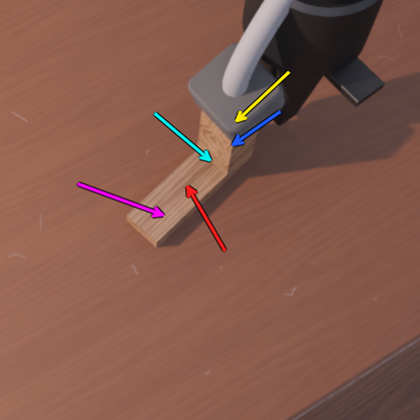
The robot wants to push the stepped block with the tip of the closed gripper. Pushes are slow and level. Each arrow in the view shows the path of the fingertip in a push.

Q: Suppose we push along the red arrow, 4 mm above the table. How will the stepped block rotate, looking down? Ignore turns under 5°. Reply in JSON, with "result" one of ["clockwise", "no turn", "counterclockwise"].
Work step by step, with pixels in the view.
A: The push goes from [224, 249] to [188, 187].
In the view, it goes mostly up.
The center of mass is at [213, 151]. Projected to the push's height, it's at [211, 165].
The push's line passes left of the center of mass.
Pushing up, left of the center of mass, turns it clockwise.
Answer: {"result": "clockwise"}
